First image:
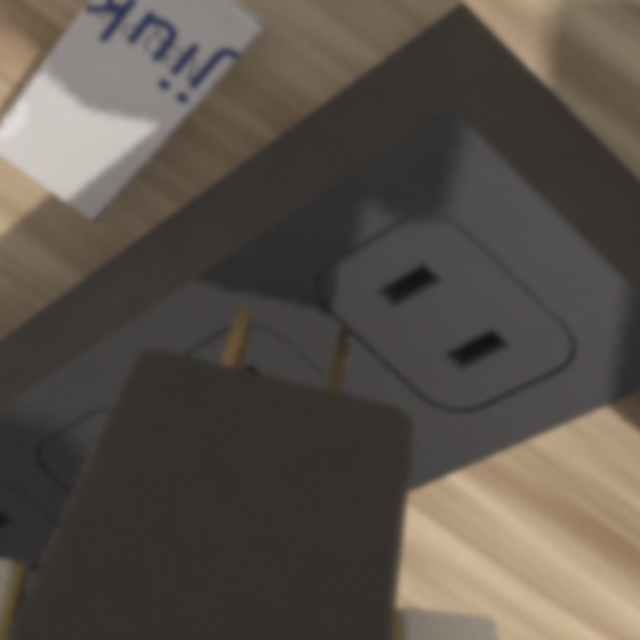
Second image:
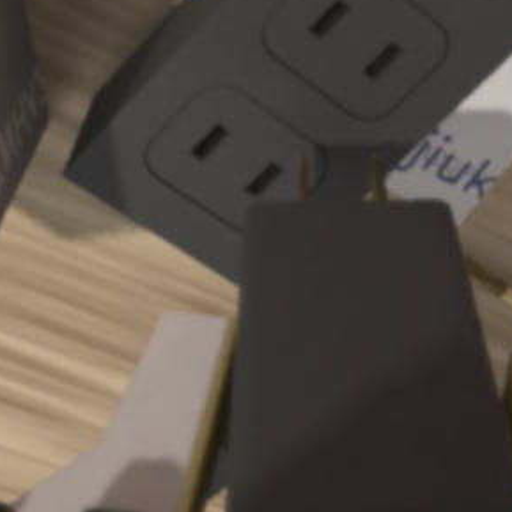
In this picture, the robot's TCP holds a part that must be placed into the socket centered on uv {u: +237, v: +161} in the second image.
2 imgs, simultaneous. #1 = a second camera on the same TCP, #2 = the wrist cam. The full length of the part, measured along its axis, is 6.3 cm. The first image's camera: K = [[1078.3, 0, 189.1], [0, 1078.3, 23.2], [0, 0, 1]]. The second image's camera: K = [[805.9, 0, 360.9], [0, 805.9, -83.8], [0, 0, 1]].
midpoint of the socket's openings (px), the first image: (442, 318)
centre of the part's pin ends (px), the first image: (293, 335)
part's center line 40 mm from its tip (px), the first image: (218, 613)
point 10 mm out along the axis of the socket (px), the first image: (436, 377)
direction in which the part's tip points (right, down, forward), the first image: [0.26, -0.40, 0.88]
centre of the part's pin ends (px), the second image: (339, 167)
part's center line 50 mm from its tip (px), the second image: (364, 458)
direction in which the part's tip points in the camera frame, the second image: [-0.09, -0.40, 0.91]
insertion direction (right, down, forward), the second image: [-0.10, -0.33, 0.94]
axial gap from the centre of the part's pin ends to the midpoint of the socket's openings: 5.9 mm
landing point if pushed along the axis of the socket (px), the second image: (336, 147)
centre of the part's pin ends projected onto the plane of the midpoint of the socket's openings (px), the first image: (302, 303)

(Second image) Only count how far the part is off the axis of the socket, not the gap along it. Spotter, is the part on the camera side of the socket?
Yes

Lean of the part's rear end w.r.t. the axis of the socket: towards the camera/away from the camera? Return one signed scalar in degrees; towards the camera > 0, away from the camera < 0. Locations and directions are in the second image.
-4.7

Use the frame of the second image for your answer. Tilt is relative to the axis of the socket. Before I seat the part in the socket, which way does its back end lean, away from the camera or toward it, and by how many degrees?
Away from the camera, by 4.7 degrees.

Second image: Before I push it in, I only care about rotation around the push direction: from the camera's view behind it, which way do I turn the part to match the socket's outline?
Clockwise

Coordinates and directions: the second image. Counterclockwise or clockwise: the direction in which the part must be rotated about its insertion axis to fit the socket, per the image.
clockwise

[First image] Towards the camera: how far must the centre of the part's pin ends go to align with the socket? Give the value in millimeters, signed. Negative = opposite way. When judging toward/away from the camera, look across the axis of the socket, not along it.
3.1

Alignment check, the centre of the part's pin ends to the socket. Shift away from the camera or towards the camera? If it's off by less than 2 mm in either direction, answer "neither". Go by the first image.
towards
